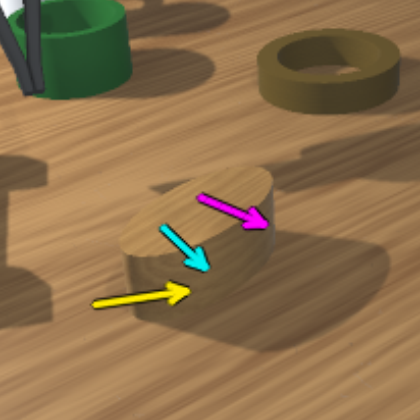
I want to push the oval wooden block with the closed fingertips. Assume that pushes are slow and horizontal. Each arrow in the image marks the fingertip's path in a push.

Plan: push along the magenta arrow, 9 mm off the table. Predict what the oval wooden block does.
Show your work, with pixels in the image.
The push goes from (201, 197) to (263, 224).
In the image, it goes mostly right.
The center of mass is at (202, 240). Projected to the push's height, it's at (203, 256).
The push's line passes above the center of mass.
Pushing right, above the center of mass, turns it clockwise.
Answer: It slides, and turns clockwise by about 20° (seen from above).
